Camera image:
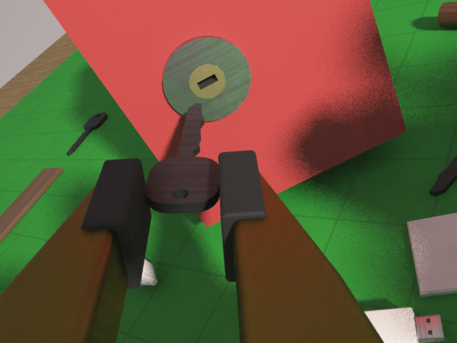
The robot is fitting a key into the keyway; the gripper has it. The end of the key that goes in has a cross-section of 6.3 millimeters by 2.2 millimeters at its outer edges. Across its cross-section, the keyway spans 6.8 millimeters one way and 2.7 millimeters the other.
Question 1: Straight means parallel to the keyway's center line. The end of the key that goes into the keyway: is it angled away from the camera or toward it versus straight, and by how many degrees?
Toward the camera, 2°

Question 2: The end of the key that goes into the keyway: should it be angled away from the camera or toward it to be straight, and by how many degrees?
Away from the camera, 2°

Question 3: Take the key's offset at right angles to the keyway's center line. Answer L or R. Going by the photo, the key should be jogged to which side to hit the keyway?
R

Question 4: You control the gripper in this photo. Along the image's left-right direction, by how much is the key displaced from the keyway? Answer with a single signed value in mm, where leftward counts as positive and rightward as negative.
+4.8 mm

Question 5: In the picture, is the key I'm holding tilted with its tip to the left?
No

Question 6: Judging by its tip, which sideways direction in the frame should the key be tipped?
Left

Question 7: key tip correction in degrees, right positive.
-12

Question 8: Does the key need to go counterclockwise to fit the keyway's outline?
Yes

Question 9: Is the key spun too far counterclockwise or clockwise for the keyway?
Clockwise

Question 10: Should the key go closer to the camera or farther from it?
Closer
